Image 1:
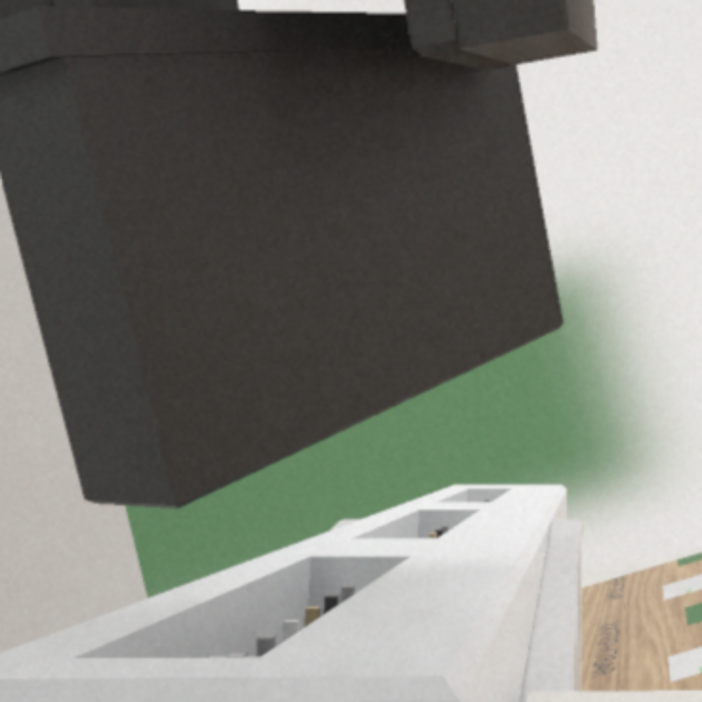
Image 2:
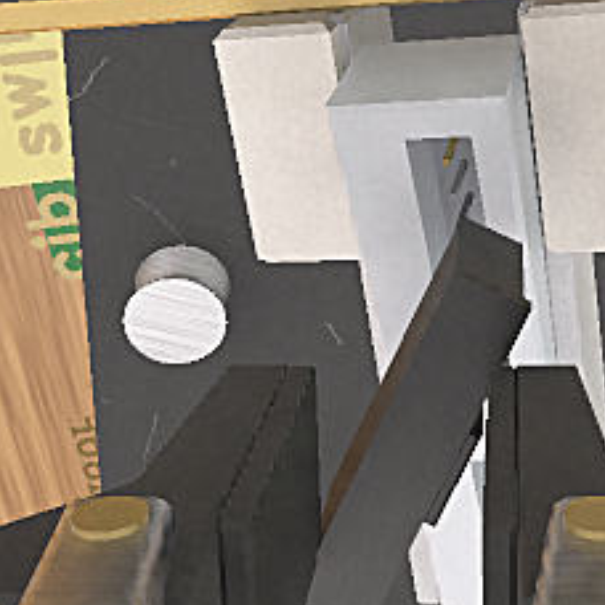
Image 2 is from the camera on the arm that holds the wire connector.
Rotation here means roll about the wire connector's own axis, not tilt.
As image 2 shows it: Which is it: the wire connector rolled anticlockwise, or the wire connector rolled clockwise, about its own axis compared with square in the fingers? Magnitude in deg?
clockwise, 25.7 deg

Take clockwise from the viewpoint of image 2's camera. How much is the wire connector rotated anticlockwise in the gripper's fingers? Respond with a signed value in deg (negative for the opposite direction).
-25.7
